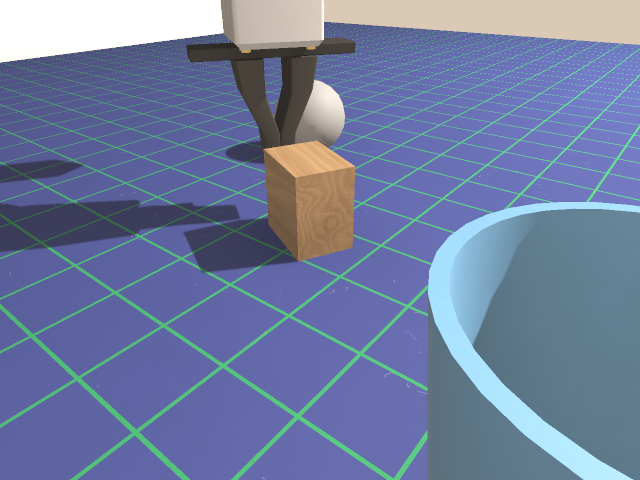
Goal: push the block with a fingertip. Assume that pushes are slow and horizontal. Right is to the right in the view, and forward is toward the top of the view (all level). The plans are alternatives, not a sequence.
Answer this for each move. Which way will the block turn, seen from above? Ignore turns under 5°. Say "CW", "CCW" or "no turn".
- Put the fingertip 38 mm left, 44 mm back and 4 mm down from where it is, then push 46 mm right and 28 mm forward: CW
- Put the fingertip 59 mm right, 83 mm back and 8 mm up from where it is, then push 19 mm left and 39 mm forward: CCW
